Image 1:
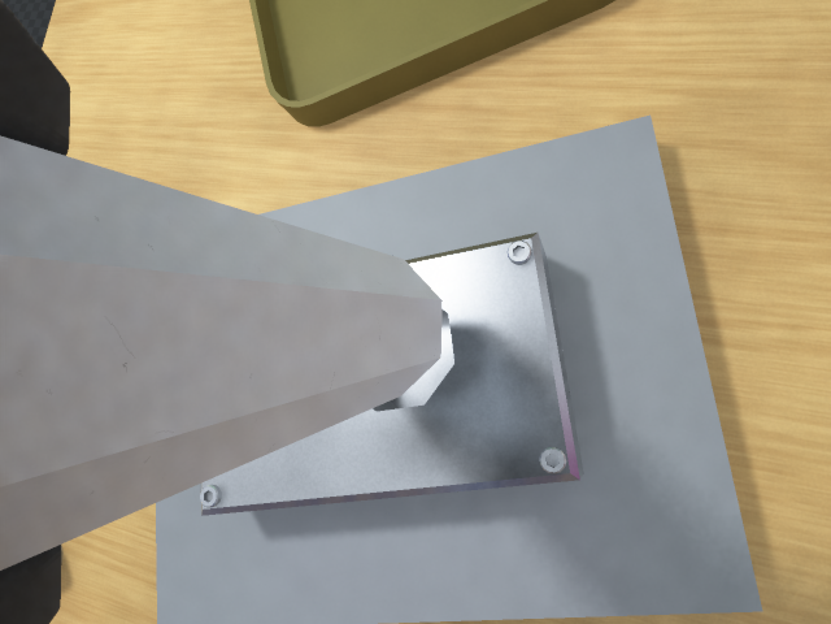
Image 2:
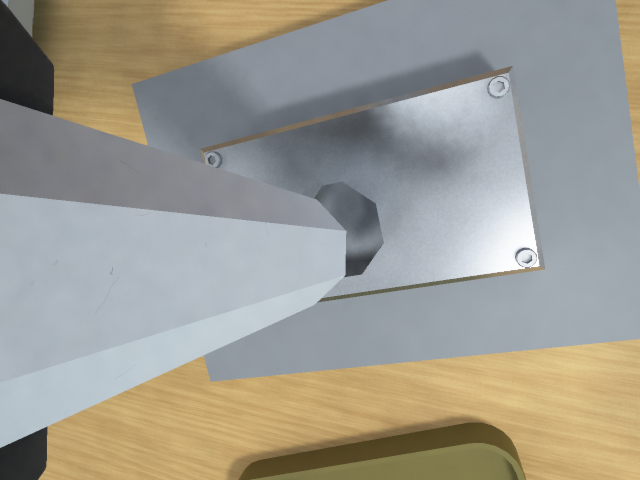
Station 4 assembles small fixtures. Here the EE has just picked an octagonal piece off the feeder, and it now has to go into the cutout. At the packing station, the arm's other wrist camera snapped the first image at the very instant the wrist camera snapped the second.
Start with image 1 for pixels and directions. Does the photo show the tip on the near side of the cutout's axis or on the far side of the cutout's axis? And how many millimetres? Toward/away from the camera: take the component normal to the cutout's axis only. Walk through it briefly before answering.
Image 1: tip at (378, 326), cutout at (393, 347)
Image 2: tip at (296, 251), cutout at (333, 232)
Let g be the gap along the axis, d the offset away from image 1's camera, and s the offset downward in image 1
s ≈ -3.5 mm
In image 1 it looks 5.1 mm out along the axis: 0.36 g + 0.93 d + 0.03 s = 5.1
In image 2 it looks 12.5 mm out along the axis: 0.27 g - 0.57 d - 0.78 s = 12.5
Solving: g = 26.4 mm, d = -4.6 mm
Final answer: 4.6 mm to the near side

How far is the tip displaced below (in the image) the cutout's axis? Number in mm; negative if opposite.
-3.5

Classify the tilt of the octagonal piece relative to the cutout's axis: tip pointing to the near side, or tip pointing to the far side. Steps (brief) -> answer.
Tip at (378, 326)
50 mm back along its center line: (265, 333)
If it were straight, that would be at (259, 274)
The difference has a component of 24.6 px to the near side
At about 5.56 px/mm, that's 24.6 / 5.56 = 4.4 mm
Its rear end leans asin(4.4 / 50) = 5° that way, so its tip points to the far side
Final answer: Far side

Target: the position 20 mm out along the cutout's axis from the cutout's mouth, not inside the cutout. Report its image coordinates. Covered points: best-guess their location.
(365, 337)

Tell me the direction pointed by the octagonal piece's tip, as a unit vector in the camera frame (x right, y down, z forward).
[0.28, 0.00, 0.96]

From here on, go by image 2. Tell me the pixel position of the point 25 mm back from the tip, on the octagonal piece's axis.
(263, 253)

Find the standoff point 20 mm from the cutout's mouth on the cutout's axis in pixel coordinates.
(319, 242)

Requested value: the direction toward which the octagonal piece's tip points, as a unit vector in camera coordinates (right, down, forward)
[0.28, 0.00, 0.96]

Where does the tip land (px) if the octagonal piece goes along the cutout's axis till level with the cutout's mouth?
(318, 236)

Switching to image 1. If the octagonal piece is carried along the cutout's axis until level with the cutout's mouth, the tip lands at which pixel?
(413, 342)

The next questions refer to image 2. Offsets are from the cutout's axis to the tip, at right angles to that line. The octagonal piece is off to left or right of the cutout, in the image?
Left

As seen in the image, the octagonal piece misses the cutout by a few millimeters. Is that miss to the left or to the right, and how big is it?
To the left, 5.5 mm
